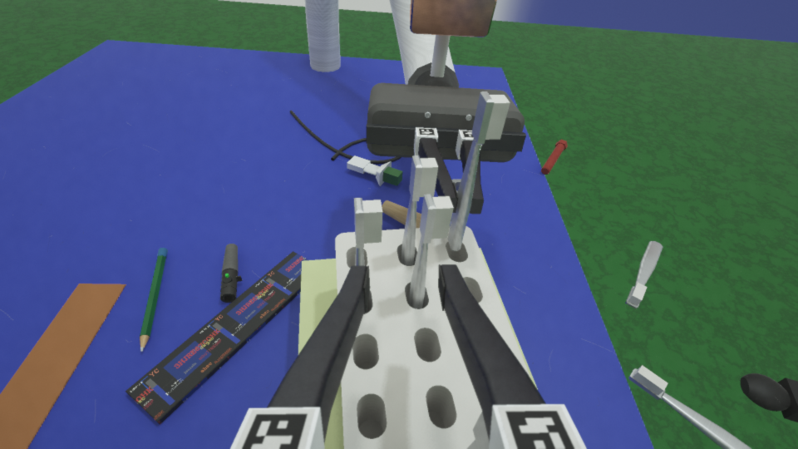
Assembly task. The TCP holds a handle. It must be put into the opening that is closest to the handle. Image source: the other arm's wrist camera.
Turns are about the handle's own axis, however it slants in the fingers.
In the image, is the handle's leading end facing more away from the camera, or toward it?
away
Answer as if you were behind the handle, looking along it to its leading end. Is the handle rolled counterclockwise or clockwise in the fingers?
counterclockwise
